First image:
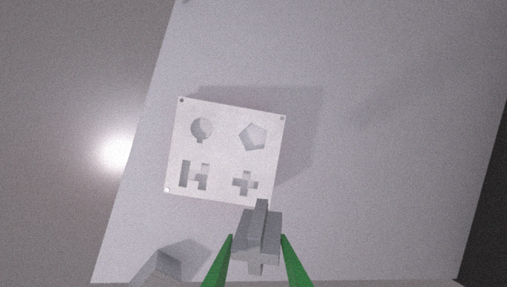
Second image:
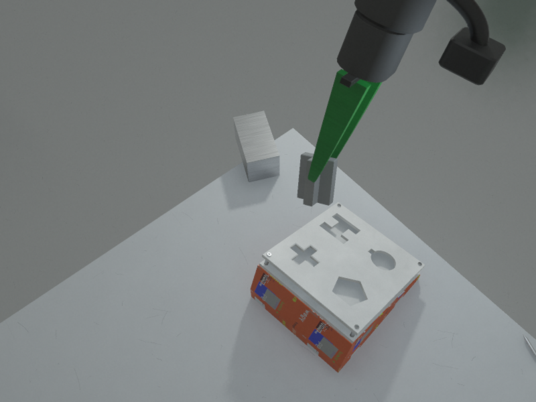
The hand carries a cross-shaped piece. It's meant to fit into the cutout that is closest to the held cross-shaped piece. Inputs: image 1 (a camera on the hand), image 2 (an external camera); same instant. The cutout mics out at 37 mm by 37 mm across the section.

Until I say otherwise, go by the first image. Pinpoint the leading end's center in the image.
(263, 214)
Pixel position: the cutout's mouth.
(245, 183)
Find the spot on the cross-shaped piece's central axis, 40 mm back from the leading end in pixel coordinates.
(256, 248)
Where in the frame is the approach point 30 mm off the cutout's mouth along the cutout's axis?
(245, 189)
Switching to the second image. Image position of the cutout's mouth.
(304, 254)
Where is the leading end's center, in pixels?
(314, 200)
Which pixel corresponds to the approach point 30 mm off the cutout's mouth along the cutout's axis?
(311, 237)
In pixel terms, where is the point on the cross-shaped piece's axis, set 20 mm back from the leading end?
(316, 182)
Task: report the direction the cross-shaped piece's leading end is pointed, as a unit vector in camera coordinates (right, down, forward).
[-0.06, 0.93, 0.37]
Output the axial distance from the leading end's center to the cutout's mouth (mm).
95.1 mm
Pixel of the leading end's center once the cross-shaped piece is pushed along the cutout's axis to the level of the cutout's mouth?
(292, 260)
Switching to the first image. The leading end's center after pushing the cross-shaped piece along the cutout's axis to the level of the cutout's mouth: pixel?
(257, 188)
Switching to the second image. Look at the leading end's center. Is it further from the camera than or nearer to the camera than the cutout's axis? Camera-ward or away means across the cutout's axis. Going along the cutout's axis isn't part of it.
Nearer
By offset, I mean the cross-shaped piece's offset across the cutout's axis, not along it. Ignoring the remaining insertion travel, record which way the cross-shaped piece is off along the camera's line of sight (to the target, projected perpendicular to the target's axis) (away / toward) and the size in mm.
Toward, 15.5 mm
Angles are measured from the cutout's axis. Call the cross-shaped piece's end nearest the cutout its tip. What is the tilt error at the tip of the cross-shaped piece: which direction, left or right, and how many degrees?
Right, 14°
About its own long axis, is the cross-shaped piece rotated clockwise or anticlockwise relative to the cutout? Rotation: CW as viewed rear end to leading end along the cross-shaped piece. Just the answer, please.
Anticlockwise
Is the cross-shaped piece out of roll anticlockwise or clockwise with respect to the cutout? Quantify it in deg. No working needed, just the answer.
Anticlockwise, 10°
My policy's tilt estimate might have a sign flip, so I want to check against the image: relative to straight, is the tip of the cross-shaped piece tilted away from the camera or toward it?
The tip is tilted toward the camera.
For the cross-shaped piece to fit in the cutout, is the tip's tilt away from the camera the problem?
No
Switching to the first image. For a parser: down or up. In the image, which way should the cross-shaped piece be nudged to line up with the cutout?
up
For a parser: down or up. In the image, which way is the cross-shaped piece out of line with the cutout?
down
